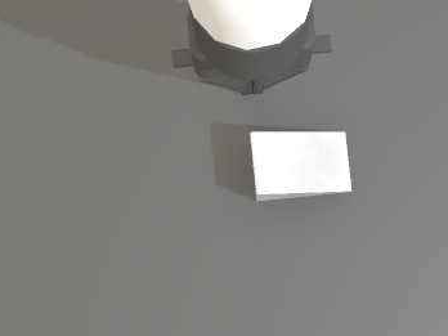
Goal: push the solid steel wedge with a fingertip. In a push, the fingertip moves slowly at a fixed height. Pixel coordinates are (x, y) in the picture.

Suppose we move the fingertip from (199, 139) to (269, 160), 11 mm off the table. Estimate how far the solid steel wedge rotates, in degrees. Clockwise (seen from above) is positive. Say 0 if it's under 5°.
0
